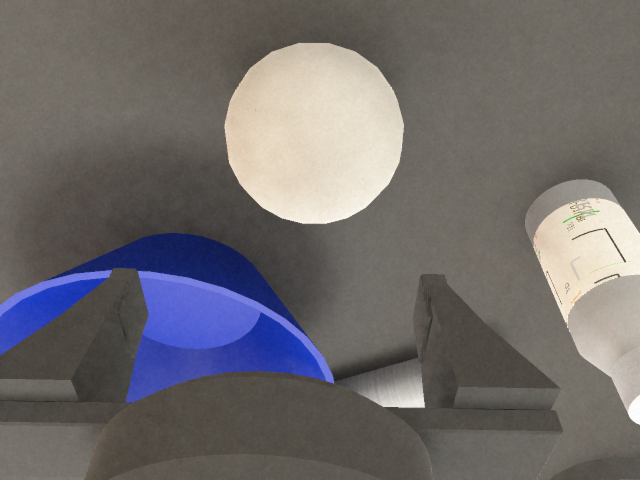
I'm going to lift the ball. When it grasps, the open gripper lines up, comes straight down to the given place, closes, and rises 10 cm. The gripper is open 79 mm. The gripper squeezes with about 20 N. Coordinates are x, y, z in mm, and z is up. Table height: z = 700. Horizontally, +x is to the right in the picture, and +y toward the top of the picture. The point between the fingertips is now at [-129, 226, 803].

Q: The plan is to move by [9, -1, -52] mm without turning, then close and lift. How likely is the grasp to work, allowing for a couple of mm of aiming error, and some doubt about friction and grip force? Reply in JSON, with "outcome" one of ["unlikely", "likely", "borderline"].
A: {"outcome": "borderline"}

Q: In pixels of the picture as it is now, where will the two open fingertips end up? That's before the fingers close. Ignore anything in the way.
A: [205, 192] and [423, 196]

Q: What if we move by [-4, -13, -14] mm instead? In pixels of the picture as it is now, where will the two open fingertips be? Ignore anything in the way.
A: [149, 290] and [393, 295]

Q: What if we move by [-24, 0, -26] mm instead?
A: [90, 234] and [332, 238]

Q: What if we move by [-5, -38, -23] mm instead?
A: [166, 320] and [383, 324]
